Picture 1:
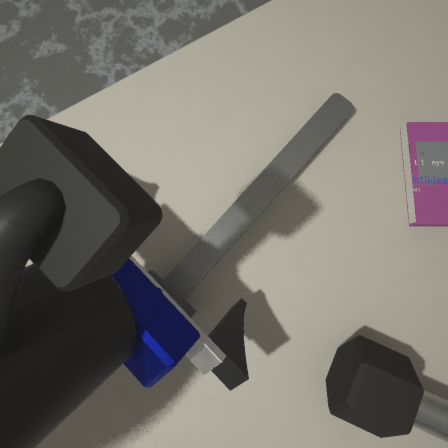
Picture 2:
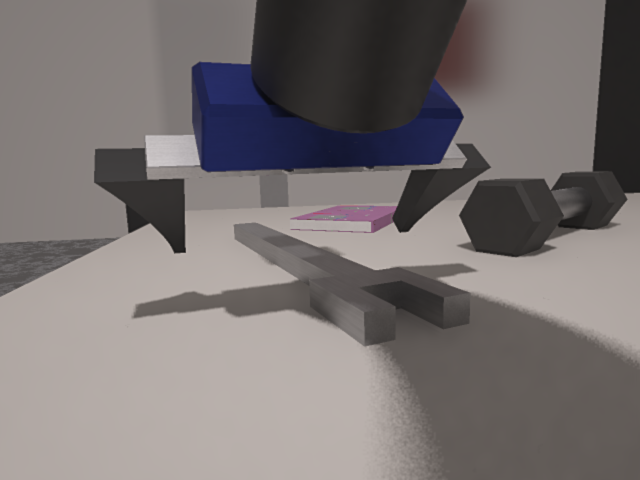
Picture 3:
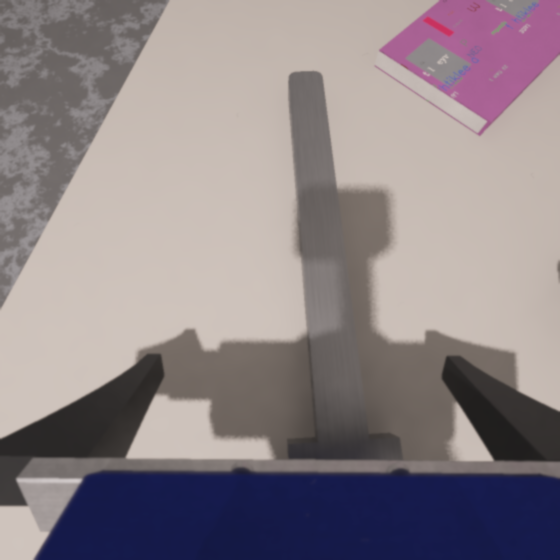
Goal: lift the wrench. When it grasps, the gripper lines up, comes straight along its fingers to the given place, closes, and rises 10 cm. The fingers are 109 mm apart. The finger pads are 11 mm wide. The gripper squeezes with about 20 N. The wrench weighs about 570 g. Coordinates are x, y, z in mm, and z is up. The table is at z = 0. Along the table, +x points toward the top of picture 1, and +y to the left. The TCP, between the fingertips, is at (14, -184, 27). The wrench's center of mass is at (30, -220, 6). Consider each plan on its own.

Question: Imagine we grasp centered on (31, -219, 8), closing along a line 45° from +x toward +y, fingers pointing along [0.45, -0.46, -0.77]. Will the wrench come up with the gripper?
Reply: Yes

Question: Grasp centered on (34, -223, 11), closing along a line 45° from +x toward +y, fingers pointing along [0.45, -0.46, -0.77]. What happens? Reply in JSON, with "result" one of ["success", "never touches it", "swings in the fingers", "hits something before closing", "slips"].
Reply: {"result": "success"}

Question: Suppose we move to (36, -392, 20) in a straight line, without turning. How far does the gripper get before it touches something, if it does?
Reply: All the way

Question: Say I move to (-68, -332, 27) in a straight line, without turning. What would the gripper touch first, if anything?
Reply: The dumbbell

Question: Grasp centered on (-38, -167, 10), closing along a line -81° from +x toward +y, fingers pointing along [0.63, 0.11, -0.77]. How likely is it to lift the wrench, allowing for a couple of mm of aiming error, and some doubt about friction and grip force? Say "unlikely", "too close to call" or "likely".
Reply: unlikely

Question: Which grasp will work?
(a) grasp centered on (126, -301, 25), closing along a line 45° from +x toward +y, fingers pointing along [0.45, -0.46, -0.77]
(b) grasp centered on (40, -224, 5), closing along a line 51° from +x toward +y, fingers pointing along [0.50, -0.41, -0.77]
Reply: (b)

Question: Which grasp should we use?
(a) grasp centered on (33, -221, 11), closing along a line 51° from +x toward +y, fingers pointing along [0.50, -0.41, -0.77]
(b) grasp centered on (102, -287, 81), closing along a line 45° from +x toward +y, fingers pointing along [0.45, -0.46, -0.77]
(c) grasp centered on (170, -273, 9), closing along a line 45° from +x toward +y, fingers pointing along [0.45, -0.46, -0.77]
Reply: (a)

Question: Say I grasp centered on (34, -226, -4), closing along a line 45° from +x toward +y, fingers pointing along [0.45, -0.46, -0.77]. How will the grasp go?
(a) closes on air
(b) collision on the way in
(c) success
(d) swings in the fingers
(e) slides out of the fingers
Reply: b

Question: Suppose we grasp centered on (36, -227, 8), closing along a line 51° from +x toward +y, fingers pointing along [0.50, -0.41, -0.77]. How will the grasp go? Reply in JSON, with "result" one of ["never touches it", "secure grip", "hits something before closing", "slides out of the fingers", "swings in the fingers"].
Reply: {"result": "secure grip"}
